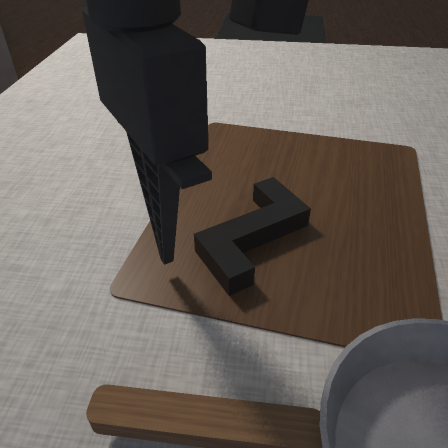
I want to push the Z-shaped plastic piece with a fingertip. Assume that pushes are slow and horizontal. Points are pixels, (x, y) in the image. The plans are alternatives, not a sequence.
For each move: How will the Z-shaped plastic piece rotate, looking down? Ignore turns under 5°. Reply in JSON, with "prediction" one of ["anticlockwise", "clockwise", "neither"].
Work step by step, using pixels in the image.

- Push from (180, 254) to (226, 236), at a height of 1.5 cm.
Center of mass: (253, 229)
The line of the push goes through the center of mass.
That leaves almost no lever to turn it.
Answer: {"prediction": "neither"}

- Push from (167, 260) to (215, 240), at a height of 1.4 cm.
Center of mass: (253, 229)
Looking along the push, its line passes 0.1 cm left of the center of mass.
That leaves almost no lever to turn it.
Answer: {"prediction": "neither"}

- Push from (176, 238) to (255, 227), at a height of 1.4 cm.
Center of mass: (253, 229)
Looking along the push, its line passes 0.2 cm right of the center of mass.
The fingertip meets that side 63° from head-on, so it slides along it, and the force ends up right of the center of mass.
That turns it counterclockwise.
Answer: {"prediction": "anticlockwise"}

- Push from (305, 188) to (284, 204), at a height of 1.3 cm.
Center of mass: (253, 229)
The line of the push goes through the center of mass.
That leaves almost no lever to turn it.
Answer: {"prediction": "neither"}

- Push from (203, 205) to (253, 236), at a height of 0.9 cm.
Center of mass: (253, 229)
Looking along the push, its line passes 0.6 cm right of the center of mass.
Pushing on the right turns it counterclockwise.
Answer: {"prediction": "anticlockwise"}
